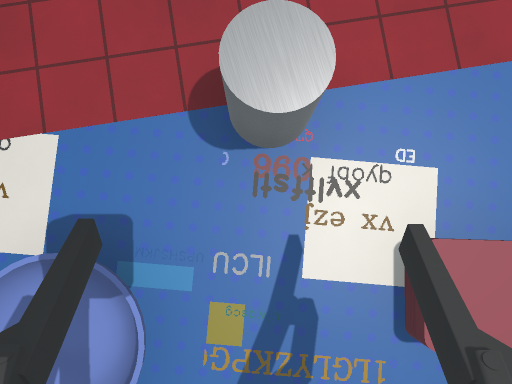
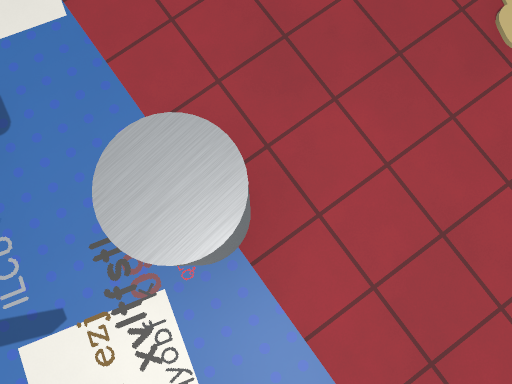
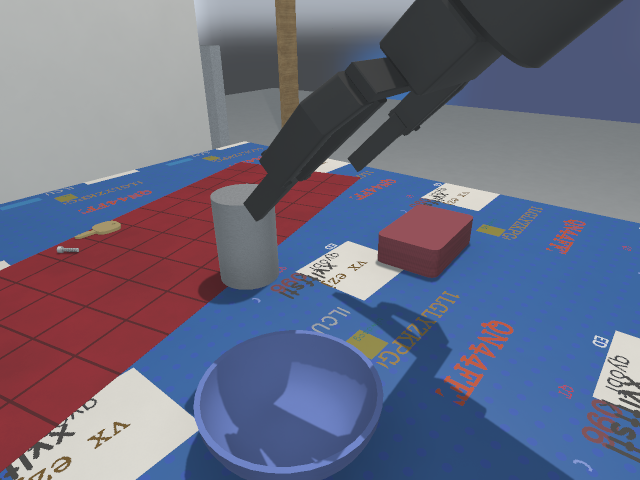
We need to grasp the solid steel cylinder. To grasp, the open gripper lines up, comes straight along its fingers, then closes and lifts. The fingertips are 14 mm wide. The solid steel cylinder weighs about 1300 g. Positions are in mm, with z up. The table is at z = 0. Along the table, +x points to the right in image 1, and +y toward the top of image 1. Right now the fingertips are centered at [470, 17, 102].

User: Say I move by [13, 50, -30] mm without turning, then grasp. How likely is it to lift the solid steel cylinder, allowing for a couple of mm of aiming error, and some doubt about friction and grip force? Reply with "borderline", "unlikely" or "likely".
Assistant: unlikely

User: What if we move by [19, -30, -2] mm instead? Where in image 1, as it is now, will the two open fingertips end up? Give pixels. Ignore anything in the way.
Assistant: [150, 317] and [455, 321]

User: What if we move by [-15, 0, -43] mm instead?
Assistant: [102, 231] and [336, 235]

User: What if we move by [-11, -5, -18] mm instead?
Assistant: [88, 245] and [360, 249]
